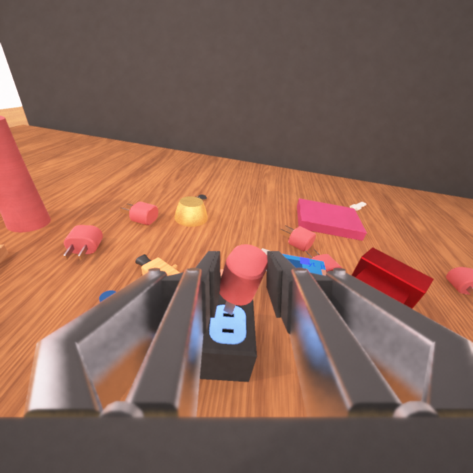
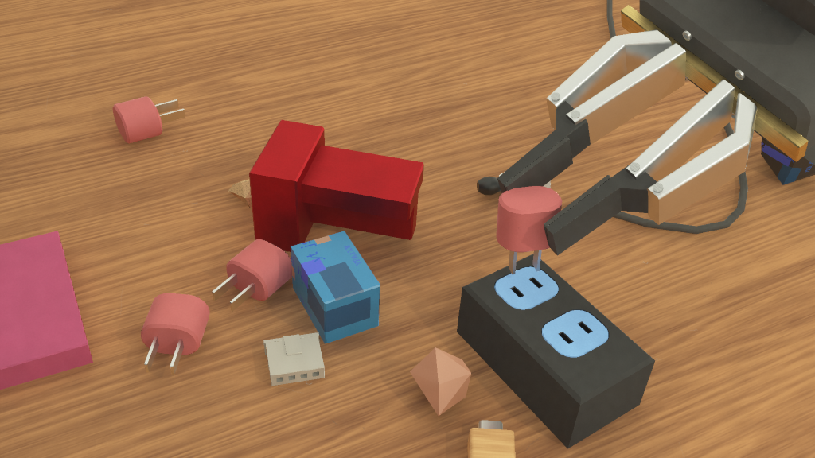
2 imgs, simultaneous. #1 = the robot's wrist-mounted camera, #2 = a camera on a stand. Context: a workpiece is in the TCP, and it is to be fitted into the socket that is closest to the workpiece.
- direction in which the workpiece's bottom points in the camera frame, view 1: [-0.25, 0.77, 0.59]
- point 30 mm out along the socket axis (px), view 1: (233, 292)
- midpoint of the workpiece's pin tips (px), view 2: (523, 269)
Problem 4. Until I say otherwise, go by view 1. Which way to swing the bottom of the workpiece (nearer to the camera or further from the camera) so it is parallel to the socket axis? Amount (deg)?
1° nearer
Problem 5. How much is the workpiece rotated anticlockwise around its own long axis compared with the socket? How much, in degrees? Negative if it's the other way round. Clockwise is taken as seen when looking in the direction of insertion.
-23
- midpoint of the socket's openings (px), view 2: (526, 287)
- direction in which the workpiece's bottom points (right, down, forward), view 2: [0.00, 0.83, 0.56]
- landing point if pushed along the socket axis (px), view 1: (229, 318)
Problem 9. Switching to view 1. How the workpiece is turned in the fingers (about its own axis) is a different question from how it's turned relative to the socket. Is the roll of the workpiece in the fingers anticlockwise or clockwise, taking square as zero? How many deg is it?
23° clockwise
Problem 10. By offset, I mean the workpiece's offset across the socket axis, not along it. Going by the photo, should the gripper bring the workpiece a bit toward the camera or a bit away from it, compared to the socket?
A bit toward the camera, 3.7 mm.
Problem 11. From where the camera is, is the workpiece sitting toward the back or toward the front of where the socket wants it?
back
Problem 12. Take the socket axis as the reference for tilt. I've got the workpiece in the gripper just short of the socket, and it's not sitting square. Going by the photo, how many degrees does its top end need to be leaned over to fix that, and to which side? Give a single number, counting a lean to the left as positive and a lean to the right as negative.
7°
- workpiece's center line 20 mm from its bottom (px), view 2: (526, 237)
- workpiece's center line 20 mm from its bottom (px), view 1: (239, 285)
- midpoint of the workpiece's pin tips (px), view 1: (231, 305)
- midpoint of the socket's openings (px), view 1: (228, 322)
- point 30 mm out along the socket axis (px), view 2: (534, 244)
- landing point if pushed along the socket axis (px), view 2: (520, 289)
